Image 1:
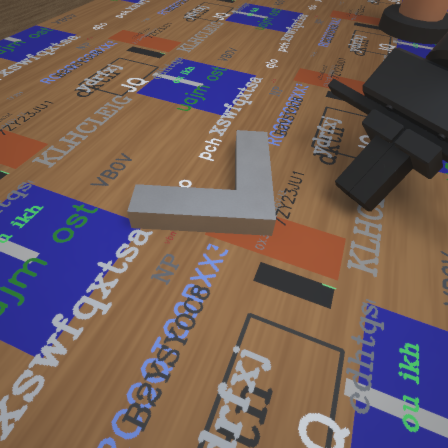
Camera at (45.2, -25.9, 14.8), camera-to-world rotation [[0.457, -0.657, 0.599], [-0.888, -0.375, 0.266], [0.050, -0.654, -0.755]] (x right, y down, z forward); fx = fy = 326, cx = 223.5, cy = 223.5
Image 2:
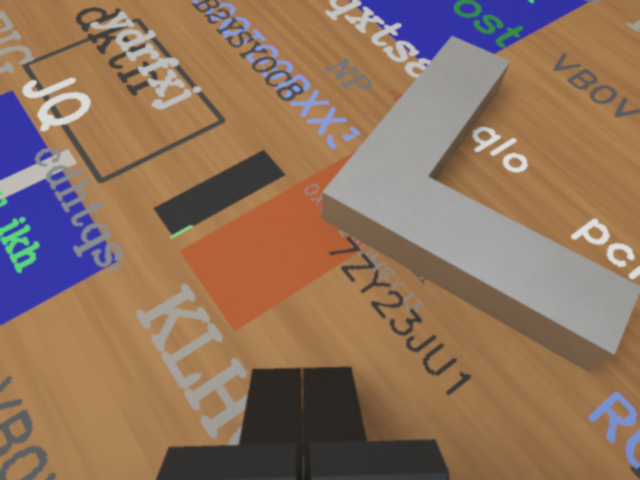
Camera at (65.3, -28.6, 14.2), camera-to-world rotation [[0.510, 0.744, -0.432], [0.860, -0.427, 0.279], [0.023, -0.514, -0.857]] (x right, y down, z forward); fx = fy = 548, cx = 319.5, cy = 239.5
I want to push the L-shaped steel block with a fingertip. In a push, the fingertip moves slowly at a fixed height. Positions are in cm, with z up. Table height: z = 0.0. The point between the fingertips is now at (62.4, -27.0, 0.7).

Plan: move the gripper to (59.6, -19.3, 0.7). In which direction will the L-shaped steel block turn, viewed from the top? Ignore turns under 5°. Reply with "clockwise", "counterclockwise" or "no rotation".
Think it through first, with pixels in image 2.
The push goes from (302, 406) to (476, 197).
In image 2, it goes mostly up.
The center of mass is at (454, 189).
The push's line passes right of the center of mass.
Pushing up, right of the center of mass, turns it counterclockwise.
Answer: counterclockwise

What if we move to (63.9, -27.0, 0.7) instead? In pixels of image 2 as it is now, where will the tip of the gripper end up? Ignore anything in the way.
(334, 465)

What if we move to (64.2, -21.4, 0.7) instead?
(528, 358)
